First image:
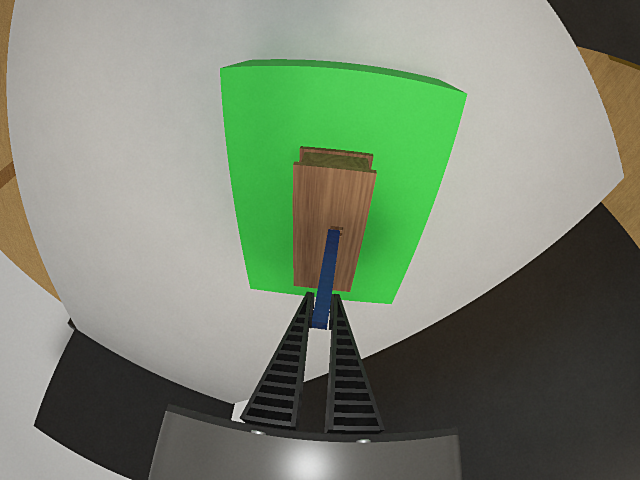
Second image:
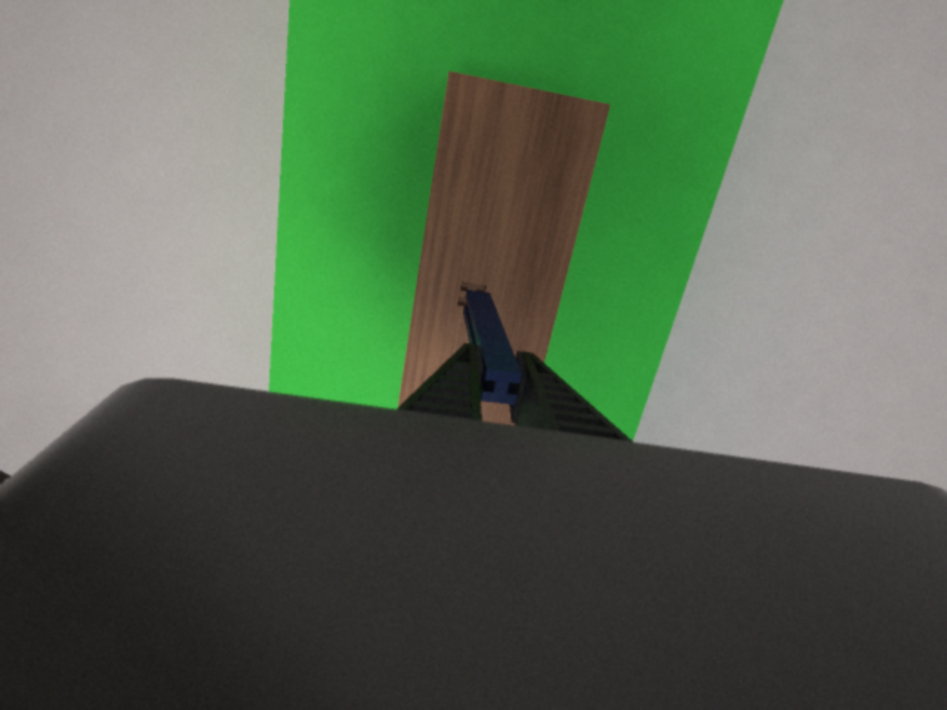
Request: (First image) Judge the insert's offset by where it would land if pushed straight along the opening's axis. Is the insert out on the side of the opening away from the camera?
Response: No

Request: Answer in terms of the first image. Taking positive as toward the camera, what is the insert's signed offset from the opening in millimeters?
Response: +1 mm

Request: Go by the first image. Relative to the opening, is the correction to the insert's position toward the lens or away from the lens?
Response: Away from the lens

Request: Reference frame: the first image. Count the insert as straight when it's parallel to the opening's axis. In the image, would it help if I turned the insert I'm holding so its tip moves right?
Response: No

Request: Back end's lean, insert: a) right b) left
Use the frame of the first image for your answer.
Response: b

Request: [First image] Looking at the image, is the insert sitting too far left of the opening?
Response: Yes

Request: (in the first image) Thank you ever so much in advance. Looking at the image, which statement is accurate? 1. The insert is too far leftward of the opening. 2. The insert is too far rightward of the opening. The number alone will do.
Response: 1

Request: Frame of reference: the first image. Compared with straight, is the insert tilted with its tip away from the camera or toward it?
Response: It's tilted with its tip toward the camera.
